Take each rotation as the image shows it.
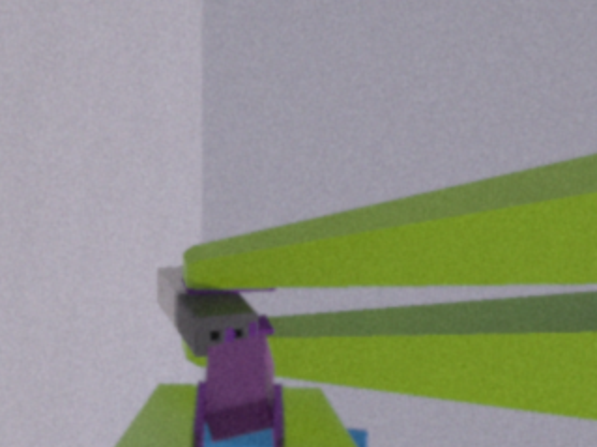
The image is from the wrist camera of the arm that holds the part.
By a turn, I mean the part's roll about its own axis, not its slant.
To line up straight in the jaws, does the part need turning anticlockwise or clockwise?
Clockwise
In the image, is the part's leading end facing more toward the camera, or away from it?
Away
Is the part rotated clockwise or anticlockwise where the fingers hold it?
Anticlockwise
